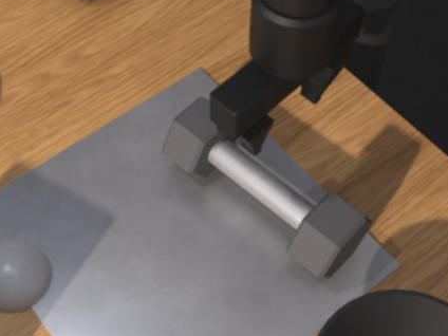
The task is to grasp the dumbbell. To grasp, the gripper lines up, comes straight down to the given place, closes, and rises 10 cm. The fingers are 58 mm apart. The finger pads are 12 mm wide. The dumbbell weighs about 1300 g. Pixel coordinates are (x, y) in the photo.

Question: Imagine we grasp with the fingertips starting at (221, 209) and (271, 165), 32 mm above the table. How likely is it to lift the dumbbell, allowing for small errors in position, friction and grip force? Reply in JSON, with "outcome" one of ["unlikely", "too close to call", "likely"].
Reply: {"outcome": "too close to call"}
